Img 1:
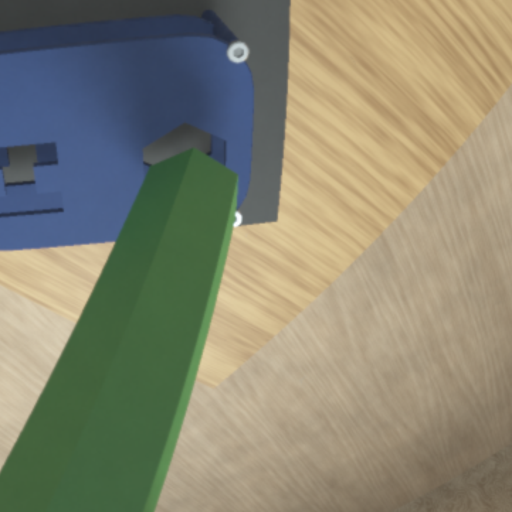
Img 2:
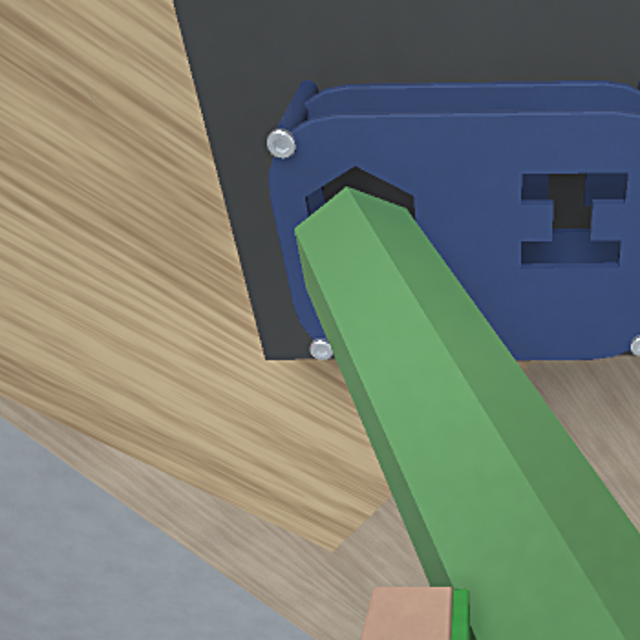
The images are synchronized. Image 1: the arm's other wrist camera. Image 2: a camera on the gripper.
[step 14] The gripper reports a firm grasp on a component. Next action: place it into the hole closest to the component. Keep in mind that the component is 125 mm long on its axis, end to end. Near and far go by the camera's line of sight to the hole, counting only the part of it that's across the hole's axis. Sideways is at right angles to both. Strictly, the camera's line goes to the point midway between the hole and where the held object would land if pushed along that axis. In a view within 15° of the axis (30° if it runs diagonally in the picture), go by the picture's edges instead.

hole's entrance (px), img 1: (185, 166)
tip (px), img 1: (193, 191)
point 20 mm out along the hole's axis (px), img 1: (198, 202)
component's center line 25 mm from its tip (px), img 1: (175, 245)
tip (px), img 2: (355, 248)
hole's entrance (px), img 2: (363, 225)
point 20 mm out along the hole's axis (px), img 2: (352, 268)
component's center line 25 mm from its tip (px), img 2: (385, 302)
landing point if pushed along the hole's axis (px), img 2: (362, 221)
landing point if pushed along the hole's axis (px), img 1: (185, 169)

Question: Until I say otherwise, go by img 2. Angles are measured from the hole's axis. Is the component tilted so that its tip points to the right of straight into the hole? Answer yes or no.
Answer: no

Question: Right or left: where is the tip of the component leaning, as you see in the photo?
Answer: left

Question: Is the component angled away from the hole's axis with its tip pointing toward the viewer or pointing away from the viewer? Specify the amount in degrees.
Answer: 8.9° away

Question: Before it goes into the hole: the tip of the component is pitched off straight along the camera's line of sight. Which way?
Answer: Away from the lens

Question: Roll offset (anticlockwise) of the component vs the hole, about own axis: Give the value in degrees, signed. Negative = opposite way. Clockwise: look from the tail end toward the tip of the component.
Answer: 0.0
